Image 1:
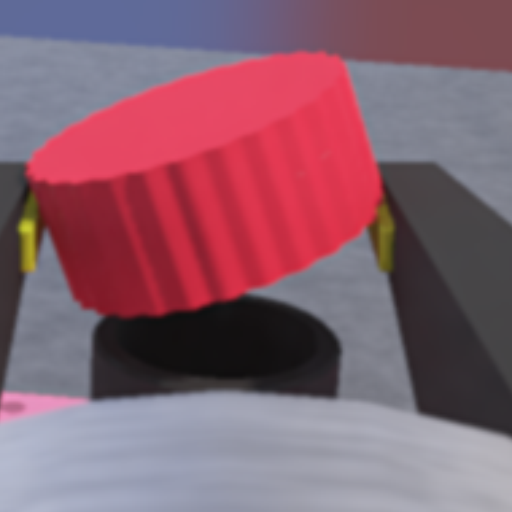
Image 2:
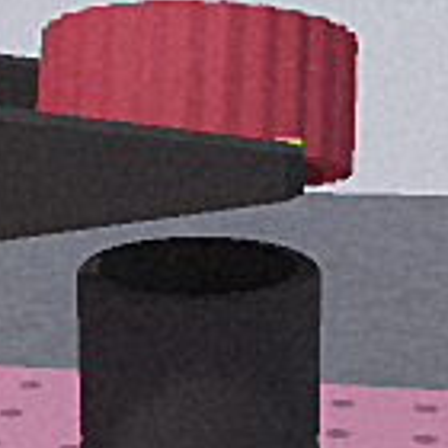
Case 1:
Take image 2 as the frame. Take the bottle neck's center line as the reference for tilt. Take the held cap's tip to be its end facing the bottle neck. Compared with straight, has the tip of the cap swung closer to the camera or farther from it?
closer
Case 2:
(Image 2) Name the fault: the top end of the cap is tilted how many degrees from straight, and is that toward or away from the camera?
21 degrees away from the camera
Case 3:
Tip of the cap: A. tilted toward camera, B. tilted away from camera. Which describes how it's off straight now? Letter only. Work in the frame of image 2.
A
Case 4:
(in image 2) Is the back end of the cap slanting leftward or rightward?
It slants rightward.
